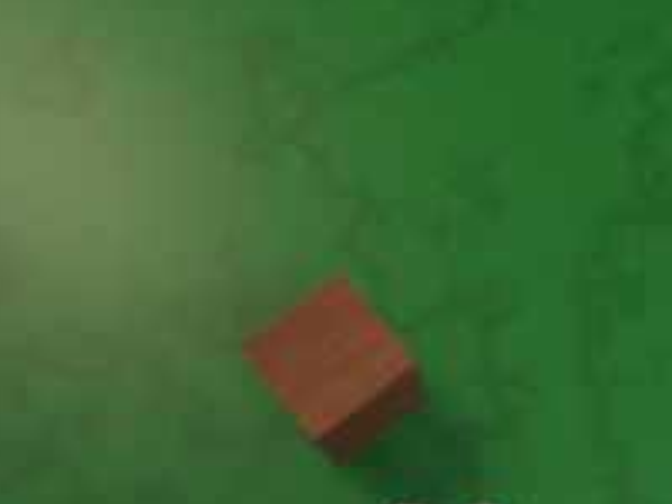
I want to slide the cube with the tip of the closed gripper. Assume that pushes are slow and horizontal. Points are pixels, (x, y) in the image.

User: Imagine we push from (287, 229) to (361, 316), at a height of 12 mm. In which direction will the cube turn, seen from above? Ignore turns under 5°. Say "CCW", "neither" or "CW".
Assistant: CW
